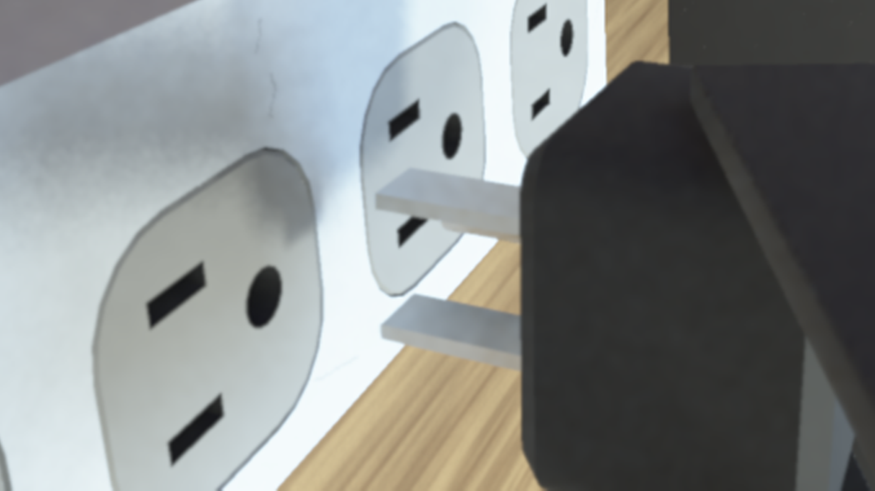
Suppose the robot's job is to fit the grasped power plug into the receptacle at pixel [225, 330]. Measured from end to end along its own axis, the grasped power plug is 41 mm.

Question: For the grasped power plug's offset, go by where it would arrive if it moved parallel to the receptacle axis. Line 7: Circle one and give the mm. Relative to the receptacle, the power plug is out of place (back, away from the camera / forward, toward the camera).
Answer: Back, away from the camera, 12.9 mm

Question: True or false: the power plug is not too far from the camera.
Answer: False

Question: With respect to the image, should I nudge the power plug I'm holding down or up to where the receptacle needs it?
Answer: down

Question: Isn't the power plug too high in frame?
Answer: Yes

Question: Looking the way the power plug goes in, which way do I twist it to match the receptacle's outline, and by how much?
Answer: Counterclockwise, 2°

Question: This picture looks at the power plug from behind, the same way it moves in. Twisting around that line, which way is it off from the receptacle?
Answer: Clockwise.
